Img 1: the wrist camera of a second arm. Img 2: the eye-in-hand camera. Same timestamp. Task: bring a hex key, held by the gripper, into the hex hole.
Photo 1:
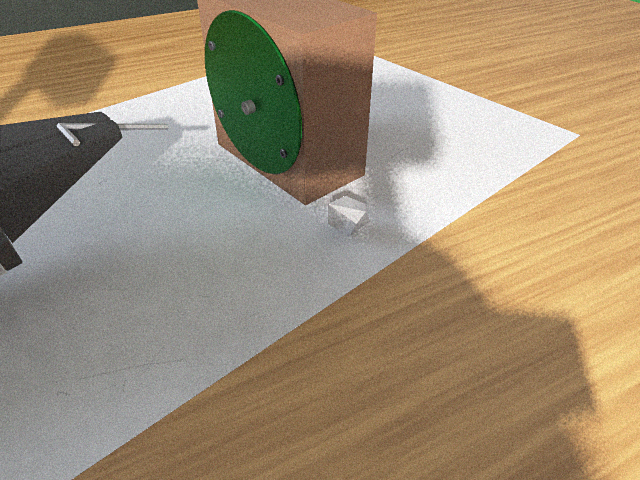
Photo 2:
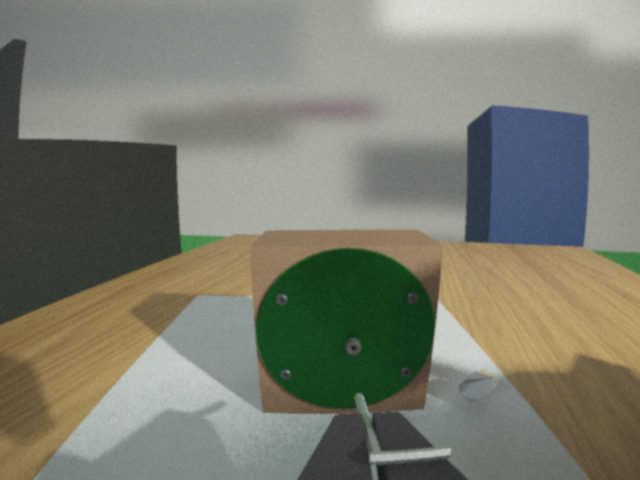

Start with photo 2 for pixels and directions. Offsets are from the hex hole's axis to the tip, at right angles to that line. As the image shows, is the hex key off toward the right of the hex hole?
No
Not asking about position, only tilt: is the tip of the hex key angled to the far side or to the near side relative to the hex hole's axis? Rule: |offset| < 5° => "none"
Far side
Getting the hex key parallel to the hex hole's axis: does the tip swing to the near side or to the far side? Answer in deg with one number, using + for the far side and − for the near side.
-18
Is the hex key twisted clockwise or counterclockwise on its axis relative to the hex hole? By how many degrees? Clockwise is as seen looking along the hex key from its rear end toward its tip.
Can't tell exactly from this view: somewhere between 10° clockwise and 32° counterclockwise. A closer look or another angle would help.
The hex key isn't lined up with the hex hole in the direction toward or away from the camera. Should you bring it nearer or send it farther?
Farther
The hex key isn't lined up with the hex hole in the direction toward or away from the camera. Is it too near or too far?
Too near
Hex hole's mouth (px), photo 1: (244, 108)
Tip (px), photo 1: (167, 126)
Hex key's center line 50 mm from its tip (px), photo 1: (60, 127)
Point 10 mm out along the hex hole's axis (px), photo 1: (229, 114)
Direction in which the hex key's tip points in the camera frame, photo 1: [0.72, -0.16, 0.68]
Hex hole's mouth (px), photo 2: (353, 348)
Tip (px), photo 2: (358, 396)
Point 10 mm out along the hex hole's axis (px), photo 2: (355, 359)
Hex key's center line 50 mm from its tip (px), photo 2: (376, 459)
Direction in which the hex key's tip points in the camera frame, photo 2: [0.02, 0.14, 0.99]
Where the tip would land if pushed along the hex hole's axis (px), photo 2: (350, 341)
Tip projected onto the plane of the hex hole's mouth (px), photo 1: (242, 100)
